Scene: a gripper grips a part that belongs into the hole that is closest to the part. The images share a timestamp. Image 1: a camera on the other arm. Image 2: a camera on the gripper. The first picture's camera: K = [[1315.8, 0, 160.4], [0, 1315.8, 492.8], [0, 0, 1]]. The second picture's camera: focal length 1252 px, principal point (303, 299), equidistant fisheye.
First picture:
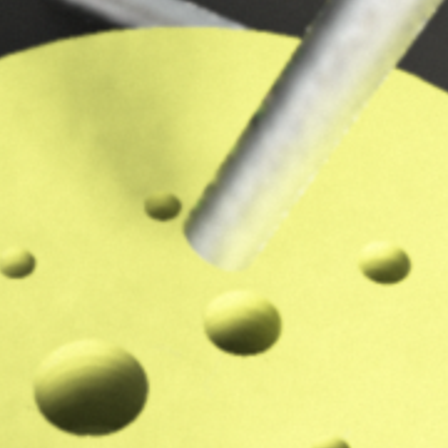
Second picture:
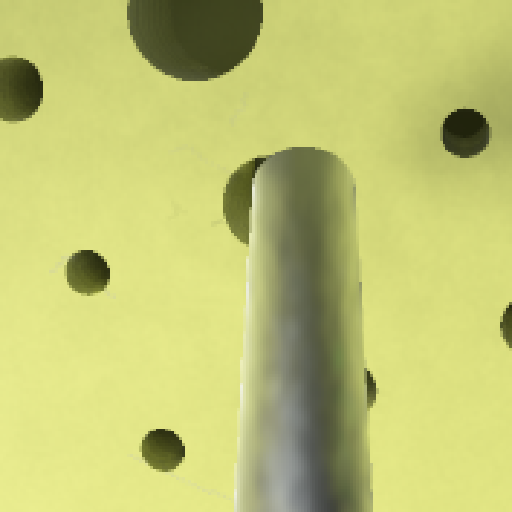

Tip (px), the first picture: (218, 241)
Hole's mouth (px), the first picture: (242, 323)
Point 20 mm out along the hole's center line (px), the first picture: (261, 196)
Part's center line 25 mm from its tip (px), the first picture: (352, 45)
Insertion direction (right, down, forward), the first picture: [-0.03, 0.48, 0.88]
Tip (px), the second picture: (303, 189)
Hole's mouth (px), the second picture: (270, 204)
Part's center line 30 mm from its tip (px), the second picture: (303, 463)
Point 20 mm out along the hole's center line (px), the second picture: (230, 247)
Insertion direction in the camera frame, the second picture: [0.12, -0.23, 0.97]
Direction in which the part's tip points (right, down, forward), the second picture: [0.00, -0.63, 0.78]
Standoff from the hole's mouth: 9 mm
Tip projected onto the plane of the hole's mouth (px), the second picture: (315, 174)
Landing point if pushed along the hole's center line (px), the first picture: (212, 295)

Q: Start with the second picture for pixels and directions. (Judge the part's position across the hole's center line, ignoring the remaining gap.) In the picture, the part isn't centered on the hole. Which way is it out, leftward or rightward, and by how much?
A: Rightward, 4 mm

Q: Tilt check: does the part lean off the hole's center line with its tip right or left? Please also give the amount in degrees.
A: Left, 6°

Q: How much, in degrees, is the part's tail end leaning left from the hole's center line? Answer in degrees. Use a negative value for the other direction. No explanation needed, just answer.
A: -6

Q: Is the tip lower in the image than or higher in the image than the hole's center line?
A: Higher

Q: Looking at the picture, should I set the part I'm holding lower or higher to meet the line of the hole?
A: lower

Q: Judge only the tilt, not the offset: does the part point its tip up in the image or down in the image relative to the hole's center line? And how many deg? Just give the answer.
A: Up, 26°

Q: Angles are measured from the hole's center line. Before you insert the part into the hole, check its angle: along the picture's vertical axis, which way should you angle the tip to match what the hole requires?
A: Down

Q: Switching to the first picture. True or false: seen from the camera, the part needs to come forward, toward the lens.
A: True
